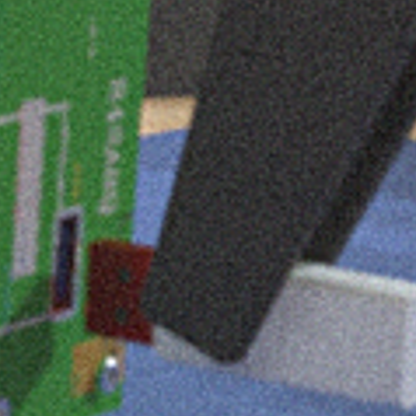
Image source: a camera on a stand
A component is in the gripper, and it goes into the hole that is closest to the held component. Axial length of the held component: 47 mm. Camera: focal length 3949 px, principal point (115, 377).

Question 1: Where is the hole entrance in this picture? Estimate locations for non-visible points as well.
(65, 264)
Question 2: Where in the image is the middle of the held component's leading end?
(93, 284)
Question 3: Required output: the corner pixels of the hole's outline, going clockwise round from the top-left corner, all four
(58, 218), (79, 212), (73, 309), (51, 316)
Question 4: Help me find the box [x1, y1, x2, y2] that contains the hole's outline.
[51, 212, 79, 316]
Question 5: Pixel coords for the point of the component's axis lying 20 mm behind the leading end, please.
(230, 311)
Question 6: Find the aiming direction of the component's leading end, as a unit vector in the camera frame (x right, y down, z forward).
[-0.86, -0.18, 0.48]
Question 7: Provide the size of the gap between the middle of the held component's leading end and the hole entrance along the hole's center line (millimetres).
2.9 mm
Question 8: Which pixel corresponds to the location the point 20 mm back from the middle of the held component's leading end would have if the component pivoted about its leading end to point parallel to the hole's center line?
(230, 311)
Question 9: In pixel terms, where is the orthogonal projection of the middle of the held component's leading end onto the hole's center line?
(85, 268)
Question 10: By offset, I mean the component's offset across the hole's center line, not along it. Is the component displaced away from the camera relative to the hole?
Yes
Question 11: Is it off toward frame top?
No
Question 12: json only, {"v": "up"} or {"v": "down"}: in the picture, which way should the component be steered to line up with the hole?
{"v": "up"}
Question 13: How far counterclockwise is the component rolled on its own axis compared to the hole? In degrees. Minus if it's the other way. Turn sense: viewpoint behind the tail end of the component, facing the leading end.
1
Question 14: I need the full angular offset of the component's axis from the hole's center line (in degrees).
0°
